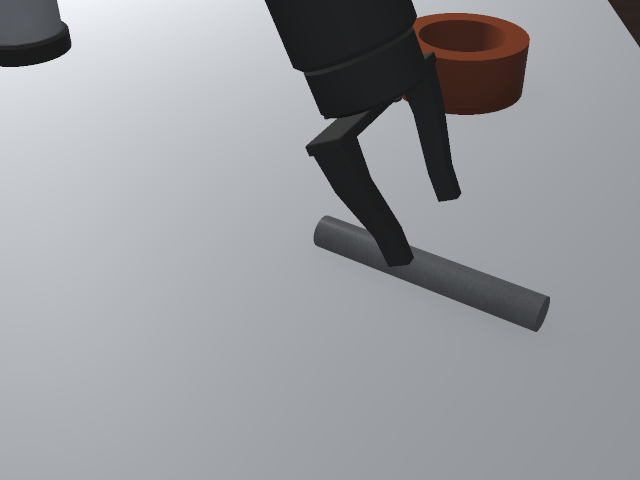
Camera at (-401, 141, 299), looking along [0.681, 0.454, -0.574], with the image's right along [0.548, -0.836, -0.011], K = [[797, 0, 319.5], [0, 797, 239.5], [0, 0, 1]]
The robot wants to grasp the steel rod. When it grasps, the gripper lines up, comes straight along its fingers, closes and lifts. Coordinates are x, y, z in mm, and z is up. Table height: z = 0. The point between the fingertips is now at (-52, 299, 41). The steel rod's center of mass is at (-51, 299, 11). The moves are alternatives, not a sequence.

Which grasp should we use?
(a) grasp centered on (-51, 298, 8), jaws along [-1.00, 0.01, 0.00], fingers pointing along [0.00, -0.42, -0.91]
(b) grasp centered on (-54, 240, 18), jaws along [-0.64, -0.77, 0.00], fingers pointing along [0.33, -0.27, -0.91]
(a)

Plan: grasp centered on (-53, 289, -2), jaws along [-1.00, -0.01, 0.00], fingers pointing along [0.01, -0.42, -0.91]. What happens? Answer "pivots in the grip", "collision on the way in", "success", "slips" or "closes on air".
collision on the way in

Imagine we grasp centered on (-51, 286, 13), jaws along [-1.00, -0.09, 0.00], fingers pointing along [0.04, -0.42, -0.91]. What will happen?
It's held firmly, and lifts cleanly.
